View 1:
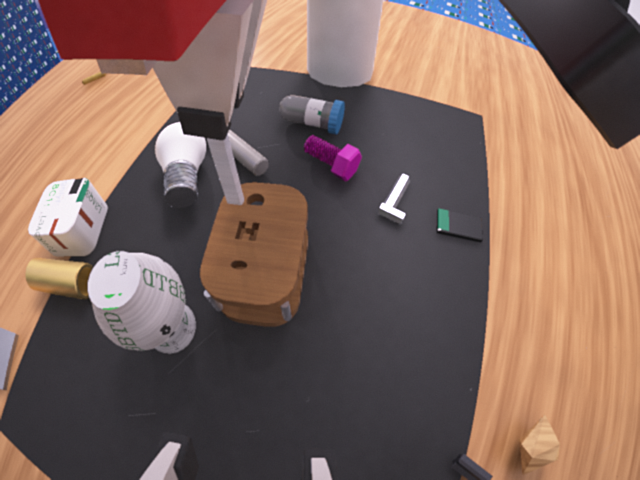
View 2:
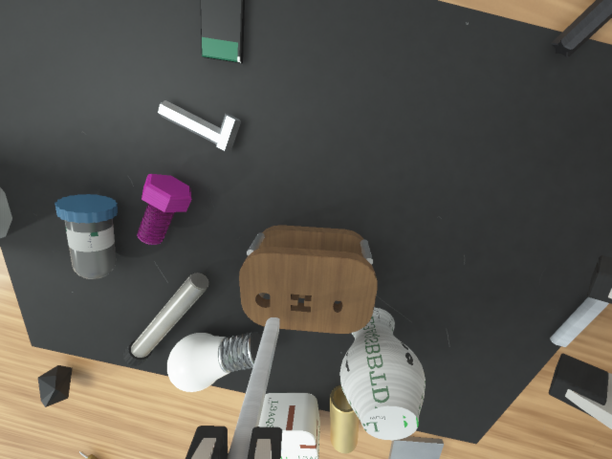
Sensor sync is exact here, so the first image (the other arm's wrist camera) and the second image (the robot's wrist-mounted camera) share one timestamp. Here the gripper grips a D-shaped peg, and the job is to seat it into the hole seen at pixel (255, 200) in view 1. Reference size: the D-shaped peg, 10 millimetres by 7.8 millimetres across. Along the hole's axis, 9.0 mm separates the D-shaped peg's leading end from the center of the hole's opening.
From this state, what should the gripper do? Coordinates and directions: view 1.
Shift the D-shaped peg 11.3 mm to the right and 3.4 mm further from the camera. Then guide it straight in.

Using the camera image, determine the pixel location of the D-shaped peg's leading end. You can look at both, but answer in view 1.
(235, 200)

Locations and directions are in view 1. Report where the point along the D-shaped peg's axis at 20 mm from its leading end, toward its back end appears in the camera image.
(229, 178)

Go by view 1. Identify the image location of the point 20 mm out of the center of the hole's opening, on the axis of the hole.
(250, 178)

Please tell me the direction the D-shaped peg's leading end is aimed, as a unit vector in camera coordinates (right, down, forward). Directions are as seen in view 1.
[-0.03, 0.49, 0.87]

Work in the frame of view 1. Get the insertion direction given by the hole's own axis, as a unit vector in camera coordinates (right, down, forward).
[-0.02, 0.51, 0.86]

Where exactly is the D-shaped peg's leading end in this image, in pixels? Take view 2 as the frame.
(274, 323)

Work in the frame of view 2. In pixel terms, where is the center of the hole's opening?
(264, 300)

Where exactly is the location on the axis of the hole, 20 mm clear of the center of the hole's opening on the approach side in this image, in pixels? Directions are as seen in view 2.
(255, 324)

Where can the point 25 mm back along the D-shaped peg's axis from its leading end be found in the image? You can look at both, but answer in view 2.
(265, 359)

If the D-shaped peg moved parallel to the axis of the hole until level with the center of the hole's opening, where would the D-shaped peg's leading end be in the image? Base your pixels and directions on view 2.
(277, 313)

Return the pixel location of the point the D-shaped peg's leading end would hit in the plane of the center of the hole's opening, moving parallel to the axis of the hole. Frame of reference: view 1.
(238, 209)
